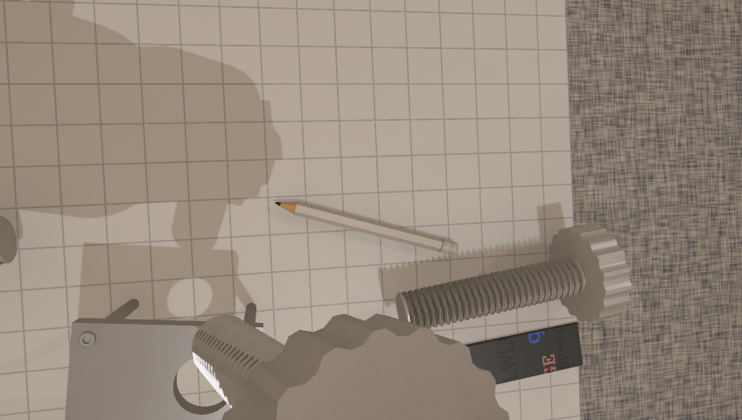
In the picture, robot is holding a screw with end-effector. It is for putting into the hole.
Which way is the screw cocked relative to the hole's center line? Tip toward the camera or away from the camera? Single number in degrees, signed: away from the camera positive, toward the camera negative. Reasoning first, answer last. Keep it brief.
Tip at (222, 344)
50 mm back along its center line: (272, 388)
If it were straight, that would be at (204, 403)
The difference has a component of 26.6 px toward the camera
At about 4.37 px/mm, that's 26.6 / 4.37 = 6.1 mm
Its back end leans asin(6.1 / 50) = 7° that way, so its tip points away from the camera
Answer: 7
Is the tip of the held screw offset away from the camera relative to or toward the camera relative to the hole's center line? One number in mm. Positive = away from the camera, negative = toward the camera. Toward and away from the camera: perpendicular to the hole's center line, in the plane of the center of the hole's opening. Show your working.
Tip at (222, 344), hole at (204, 385)
Gap along the axis ≈ 22.0 mm
Pushed straight in, it lands at (226, 328)
Its miss has a component of 60.6 px toward the camera
Scale that way ≈ 2.81 px/mm
Offset = 60.6 / 2.81 = 21.6 mm
Answer: -21.6
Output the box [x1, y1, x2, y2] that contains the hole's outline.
[173, 356, 234, 414]
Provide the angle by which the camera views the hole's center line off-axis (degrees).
19
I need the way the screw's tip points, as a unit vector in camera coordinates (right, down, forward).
[-0.49, 0.02, 0.87]
